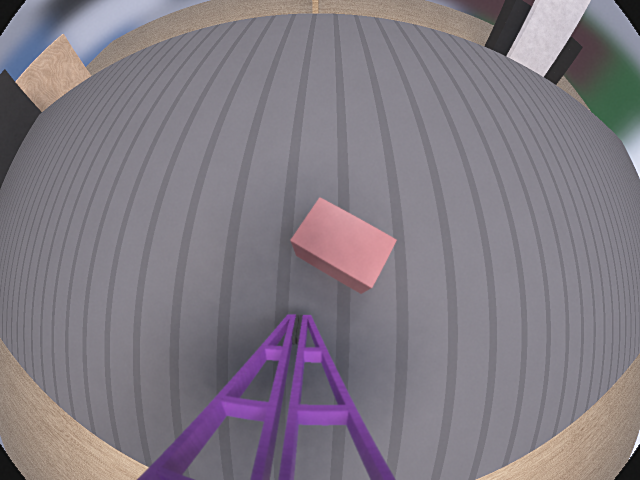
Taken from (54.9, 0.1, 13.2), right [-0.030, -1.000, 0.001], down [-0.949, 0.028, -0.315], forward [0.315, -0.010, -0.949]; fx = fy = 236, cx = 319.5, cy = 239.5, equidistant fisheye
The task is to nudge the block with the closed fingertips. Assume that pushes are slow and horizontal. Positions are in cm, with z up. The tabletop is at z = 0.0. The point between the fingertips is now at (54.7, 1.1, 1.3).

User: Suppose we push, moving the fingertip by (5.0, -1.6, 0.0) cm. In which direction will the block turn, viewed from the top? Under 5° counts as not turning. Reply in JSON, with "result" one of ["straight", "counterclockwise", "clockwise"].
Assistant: {"result": "clockwise"}

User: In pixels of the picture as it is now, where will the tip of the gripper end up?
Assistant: (327, 223)

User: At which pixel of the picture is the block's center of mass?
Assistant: (342, 248)

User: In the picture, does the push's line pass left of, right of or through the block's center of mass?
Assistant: Left of it

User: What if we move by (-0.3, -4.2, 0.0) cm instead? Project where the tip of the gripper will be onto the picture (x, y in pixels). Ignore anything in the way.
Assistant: (383, 320)
